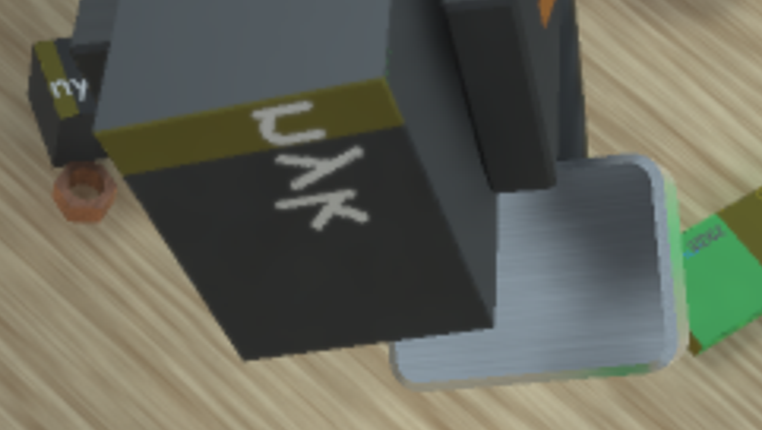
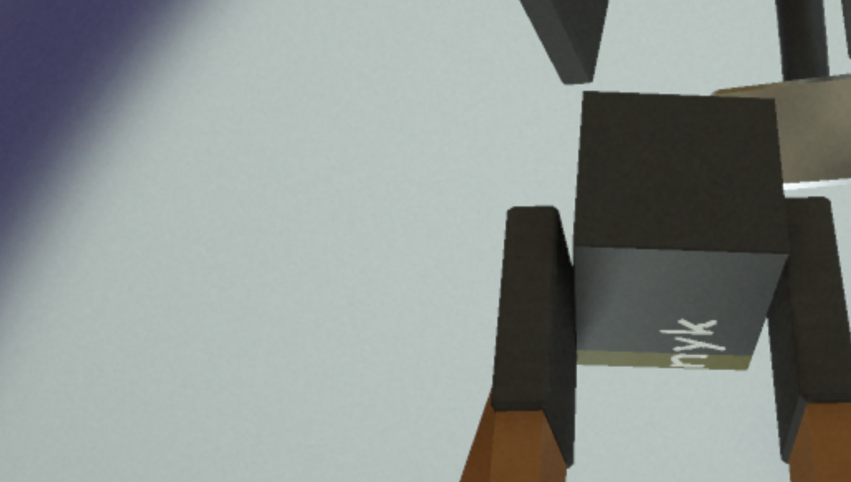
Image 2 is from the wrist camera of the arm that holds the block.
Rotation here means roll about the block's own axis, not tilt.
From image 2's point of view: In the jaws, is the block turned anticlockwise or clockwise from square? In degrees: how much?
5.5° clockwise

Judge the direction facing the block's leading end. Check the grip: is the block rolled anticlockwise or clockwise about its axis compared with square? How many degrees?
5.5° anticlockwise

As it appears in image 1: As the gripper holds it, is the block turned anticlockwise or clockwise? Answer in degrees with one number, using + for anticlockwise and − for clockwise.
5.5

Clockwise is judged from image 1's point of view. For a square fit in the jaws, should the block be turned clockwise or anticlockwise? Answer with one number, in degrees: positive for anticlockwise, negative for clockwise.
-5.5
